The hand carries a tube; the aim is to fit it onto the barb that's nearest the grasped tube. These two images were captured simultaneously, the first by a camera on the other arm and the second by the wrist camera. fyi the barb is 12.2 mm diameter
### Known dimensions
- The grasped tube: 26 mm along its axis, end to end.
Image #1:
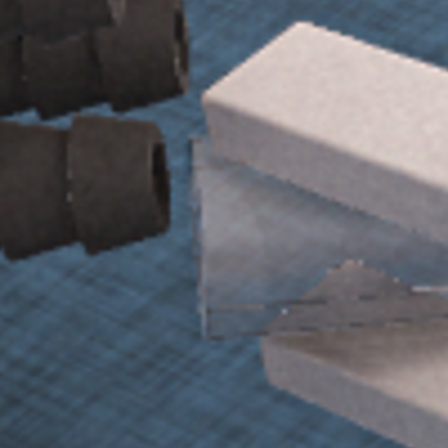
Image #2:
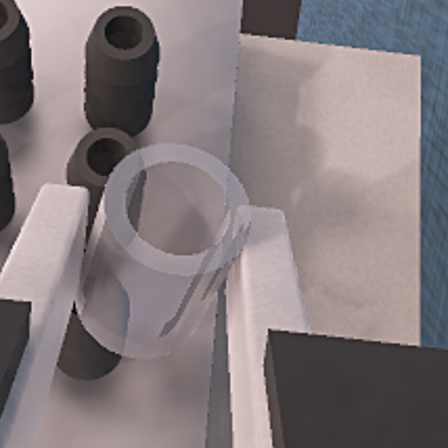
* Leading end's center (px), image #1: (196, 240)
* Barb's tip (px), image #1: (160, 178)
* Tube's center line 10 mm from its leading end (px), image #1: (311, 229)
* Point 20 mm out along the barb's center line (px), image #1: (394, 158)
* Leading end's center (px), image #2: (138, 297)
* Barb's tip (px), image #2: (88, 296)
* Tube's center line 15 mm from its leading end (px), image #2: (160, 248)
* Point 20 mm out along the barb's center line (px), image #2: (89, 251)
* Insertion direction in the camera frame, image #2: [-0.06, 0.42, 0.91]
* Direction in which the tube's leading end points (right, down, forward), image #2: [-0.19, 0.55, 0.81]
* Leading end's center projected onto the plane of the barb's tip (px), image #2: (137, 301)
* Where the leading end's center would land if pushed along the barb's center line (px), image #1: (174, 242)
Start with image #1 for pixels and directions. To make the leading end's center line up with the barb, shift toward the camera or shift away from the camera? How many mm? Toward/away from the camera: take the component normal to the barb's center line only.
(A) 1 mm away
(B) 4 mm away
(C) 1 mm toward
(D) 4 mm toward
D
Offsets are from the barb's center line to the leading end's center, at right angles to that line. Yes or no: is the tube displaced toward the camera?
No
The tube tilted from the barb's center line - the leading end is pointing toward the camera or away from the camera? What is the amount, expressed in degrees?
Toward, 12°
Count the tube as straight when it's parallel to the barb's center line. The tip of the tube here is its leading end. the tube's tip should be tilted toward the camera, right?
no
